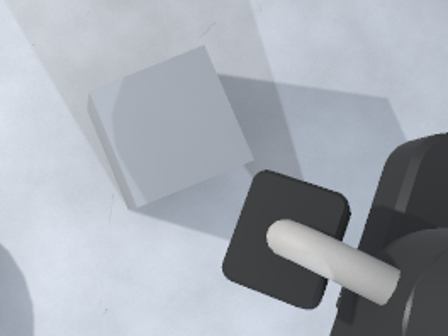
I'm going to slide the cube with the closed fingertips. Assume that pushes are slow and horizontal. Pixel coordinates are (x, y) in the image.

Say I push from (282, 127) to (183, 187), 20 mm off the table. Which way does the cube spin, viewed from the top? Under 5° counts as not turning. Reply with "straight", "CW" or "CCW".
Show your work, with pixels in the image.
In the image, it goes mostly left.
The center of mass is at (164, 132).
The push's line passes below the center of mass.
Pushing left, below the center of mass, turns it clockwise.
Answer: CW
